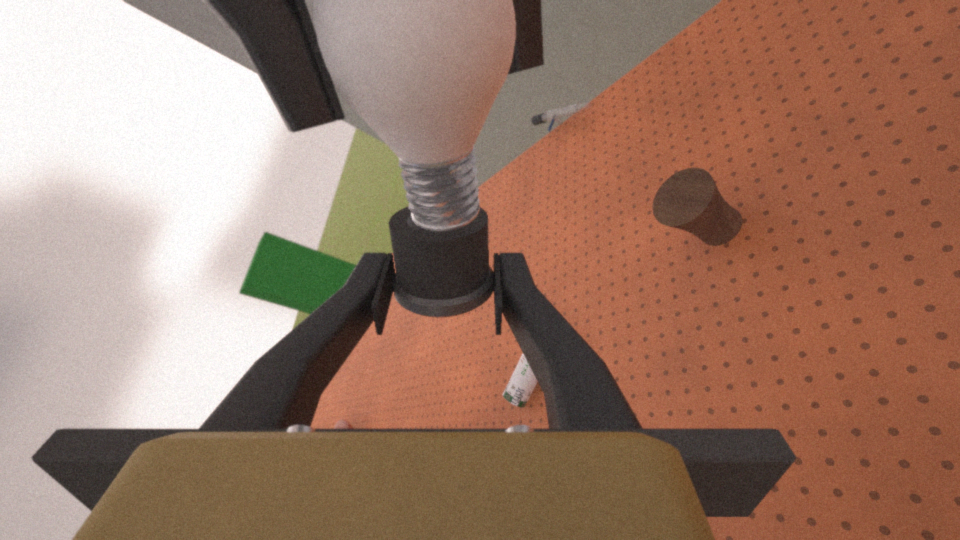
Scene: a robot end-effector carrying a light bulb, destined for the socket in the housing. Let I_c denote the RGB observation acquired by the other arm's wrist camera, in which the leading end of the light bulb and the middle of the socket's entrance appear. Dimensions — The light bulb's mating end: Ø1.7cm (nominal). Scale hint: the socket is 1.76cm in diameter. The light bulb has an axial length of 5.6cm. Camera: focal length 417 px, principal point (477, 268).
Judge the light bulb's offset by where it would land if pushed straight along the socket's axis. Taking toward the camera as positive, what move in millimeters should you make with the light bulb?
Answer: -15.3 mm

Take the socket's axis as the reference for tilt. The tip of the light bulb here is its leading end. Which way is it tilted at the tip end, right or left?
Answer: right

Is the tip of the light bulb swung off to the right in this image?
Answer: Yes.

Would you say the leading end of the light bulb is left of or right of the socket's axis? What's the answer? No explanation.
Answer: Right

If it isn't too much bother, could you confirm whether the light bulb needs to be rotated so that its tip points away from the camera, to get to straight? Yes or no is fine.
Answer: No

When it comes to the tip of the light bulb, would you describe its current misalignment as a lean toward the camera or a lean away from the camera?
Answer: Away
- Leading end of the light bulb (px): (445, 212)
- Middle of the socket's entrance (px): (438, 218)
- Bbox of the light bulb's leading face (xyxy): [414, 195, 477, 231]
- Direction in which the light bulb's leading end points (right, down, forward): [0.09, 0.76, 0.65]

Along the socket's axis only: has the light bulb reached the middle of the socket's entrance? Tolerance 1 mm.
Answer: No
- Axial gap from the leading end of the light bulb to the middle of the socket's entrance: 8.2 mm
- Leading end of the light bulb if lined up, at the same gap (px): (436, 190)
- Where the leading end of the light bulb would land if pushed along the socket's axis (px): (448, 242)
